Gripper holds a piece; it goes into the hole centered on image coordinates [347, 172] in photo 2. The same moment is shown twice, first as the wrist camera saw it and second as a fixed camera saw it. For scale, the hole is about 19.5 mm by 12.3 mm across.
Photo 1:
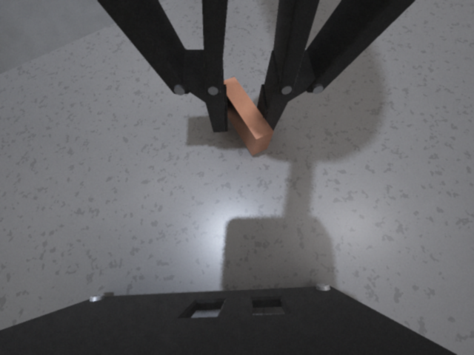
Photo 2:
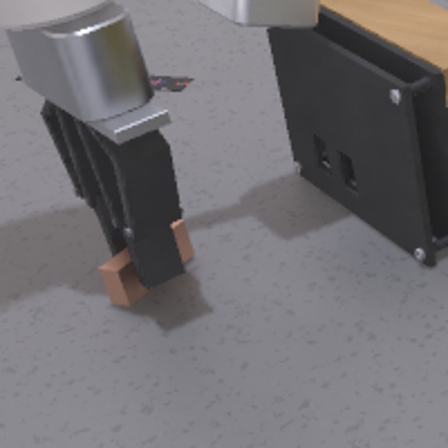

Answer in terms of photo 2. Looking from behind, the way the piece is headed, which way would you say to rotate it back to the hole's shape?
Clockwise.
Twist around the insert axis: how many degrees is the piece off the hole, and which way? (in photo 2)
7°, counterclockwise
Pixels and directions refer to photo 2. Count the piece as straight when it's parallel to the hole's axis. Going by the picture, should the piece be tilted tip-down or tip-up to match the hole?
tip-down
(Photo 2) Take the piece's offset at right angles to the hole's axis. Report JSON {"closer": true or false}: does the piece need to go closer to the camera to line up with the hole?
{"closer": true}
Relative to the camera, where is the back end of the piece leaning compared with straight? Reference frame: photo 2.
Toward the camera
